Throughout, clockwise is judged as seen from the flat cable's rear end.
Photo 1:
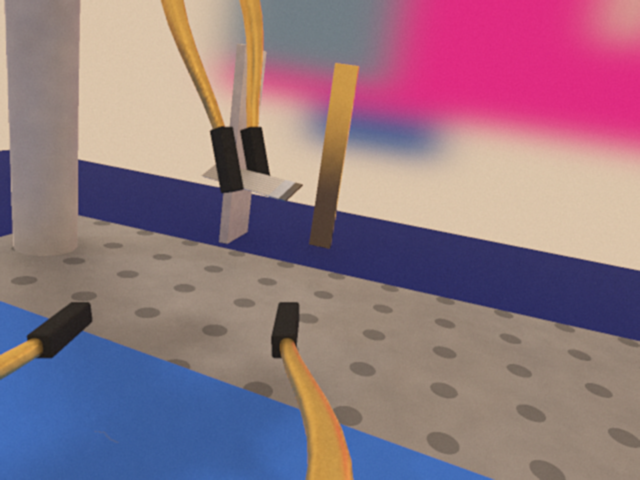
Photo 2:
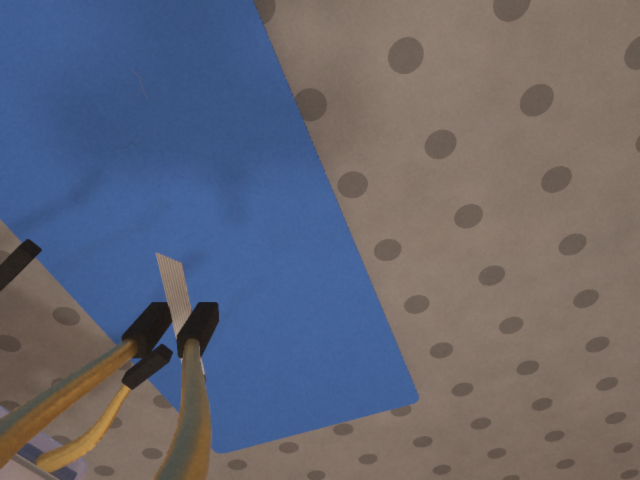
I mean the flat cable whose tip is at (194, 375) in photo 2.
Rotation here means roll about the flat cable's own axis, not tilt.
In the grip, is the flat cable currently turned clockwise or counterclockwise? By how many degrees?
Clockwise, 31°
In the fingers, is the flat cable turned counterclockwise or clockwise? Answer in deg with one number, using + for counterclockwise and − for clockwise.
-31
